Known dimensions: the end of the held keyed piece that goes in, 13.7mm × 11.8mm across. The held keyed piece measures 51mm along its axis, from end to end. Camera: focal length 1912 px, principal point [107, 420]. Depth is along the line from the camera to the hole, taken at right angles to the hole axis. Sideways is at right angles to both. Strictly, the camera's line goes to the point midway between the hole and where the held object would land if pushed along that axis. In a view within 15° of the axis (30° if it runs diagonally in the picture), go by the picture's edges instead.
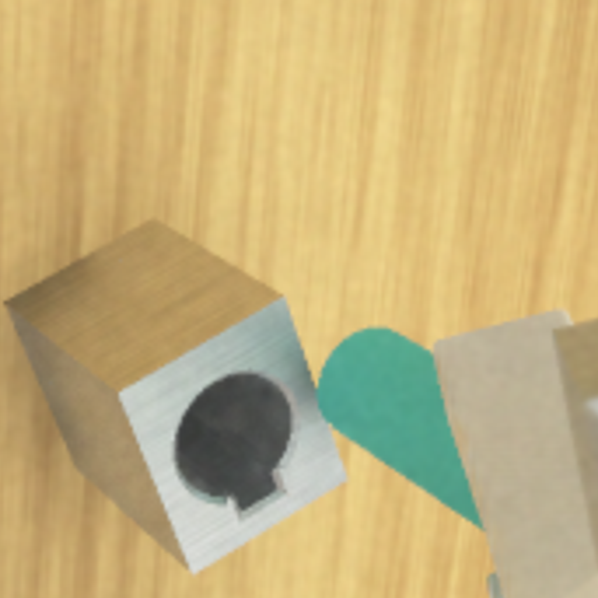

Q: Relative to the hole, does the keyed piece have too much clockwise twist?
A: Yes.
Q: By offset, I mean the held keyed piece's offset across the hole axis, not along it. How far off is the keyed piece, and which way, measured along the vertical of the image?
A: 12.1 mm toward the top
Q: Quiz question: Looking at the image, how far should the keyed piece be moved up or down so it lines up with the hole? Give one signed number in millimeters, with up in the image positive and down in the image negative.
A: -12.1 mm
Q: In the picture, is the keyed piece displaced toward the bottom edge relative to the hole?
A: No
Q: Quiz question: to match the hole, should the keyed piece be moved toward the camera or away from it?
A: Toward it
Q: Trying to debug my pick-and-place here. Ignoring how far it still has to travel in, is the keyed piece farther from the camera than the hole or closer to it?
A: Farther
